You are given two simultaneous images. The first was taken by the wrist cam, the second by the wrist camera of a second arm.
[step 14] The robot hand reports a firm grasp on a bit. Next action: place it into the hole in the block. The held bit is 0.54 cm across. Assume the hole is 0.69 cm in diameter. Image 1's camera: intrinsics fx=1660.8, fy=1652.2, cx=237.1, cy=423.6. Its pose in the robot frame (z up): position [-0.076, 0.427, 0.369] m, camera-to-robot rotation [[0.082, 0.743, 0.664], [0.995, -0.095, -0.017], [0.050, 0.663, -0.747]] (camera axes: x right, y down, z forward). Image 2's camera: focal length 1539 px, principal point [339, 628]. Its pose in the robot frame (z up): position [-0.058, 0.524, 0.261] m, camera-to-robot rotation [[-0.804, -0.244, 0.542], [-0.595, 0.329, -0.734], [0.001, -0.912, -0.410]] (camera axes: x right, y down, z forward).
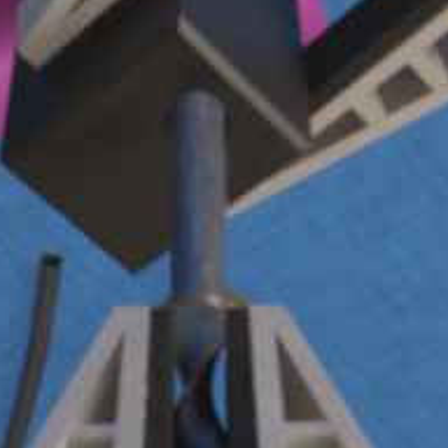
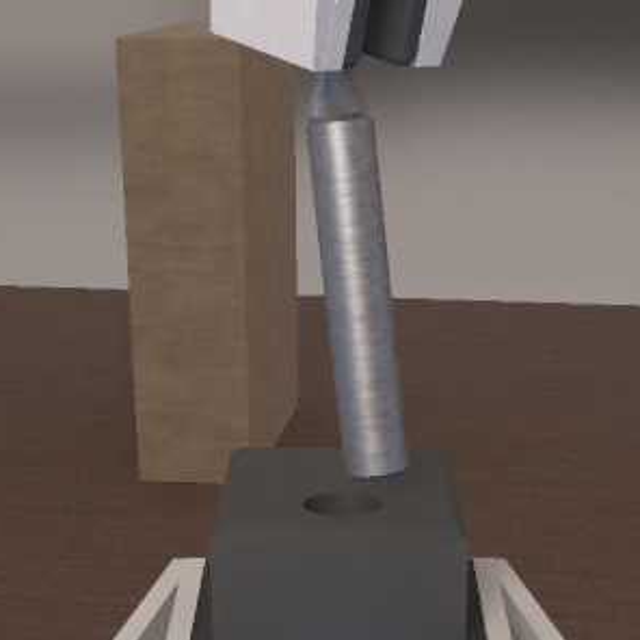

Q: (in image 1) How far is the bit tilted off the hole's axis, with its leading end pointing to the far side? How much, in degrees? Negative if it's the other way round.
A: -9

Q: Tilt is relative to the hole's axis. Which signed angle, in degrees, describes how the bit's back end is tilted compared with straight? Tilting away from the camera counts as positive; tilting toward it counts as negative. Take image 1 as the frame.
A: +9°

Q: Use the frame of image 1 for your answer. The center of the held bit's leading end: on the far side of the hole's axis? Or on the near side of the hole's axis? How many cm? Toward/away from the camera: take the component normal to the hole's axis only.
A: 0.40 cm to the near side
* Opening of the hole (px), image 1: [196, 124]
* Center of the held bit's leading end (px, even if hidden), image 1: [197, 108]
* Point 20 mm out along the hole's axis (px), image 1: [197, 237]
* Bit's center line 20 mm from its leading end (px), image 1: [198, 248]
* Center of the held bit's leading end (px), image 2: [377, 475]
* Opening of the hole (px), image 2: [342, 504]
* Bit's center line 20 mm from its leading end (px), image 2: [351, 231]
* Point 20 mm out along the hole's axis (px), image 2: [342, 269]
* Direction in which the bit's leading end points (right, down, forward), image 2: [0.11, 0.95, 0.28]
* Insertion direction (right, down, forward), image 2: [0.00, 0.93, 0.38]
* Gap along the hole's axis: 0.34 cm
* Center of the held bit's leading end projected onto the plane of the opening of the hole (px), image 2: [377, 514]
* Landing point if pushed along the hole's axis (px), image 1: [197, 91]
